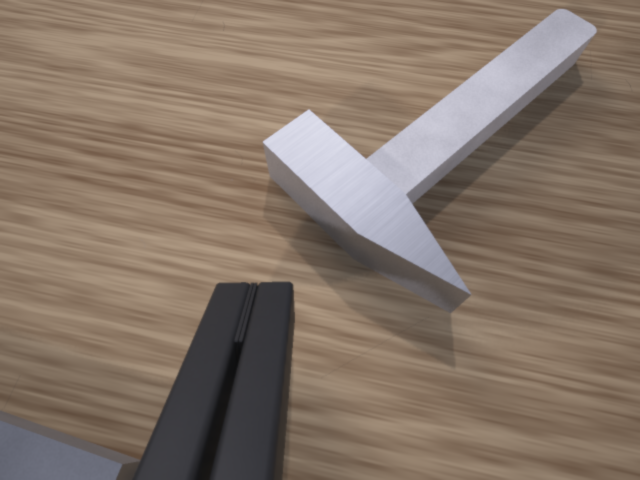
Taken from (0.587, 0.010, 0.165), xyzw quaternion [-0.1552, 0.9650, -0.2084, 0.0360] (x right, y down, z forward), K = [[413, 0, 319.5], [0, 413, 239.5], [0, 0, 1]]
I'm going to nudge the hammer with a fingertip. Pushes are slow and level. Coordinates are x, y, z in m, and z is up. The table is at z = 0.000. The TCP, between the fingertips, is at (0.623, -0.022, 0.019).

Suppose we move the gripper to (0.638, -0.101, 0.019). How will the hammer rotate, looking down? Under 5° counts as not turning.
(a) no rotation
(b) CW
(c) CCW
b

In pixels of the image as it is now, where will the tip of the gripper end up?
(290, 127)

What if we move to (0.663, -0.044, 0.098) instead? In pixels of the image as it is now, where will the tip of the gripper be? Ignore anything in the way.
(74, 61)

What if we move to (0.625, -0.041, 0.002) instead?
(274, 269)
